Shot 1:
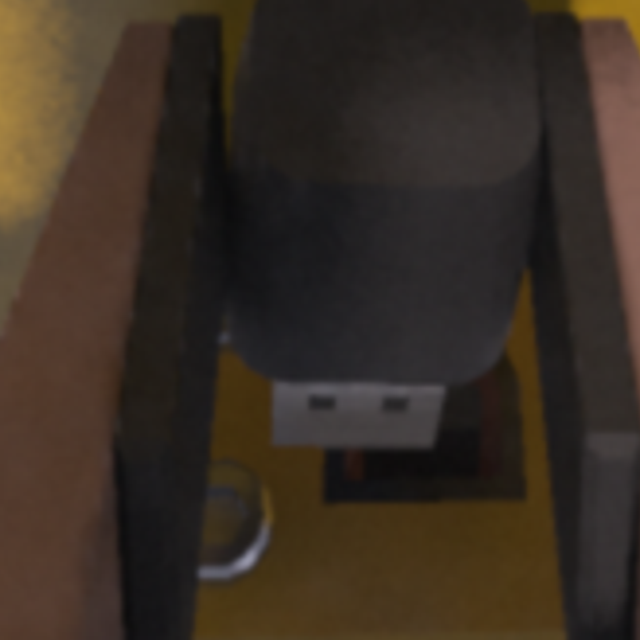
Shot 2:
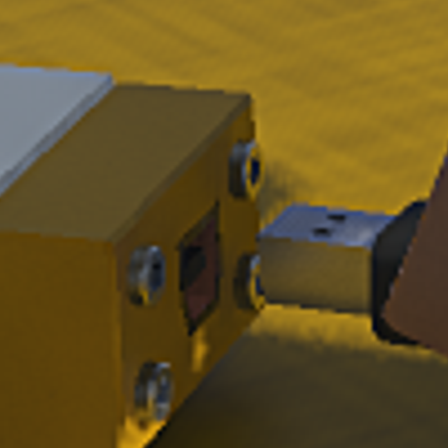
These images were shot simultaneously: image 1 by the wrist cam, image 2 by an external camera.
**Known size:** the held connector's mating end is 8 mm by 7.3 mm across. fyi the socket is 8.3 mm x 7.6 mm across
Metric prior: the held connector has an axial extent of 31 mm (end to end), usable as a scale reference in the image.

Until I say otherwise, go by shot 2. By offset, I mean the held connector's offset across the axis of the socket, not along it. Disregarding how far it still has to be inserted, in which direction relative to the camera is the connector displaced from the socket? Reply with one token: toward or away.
away
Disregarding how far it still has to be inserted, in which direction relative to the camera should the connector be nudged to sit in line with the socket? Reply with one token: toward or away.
toward
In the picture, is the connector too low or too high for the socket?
It's too high in the picture.
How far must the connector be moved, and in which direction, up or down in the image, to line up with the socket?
2.2 mm down
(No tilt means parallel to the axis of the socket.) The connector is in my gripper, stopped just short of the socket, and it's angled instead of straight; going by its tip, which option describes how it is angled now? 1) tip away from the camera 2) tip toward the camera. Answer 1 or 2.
1
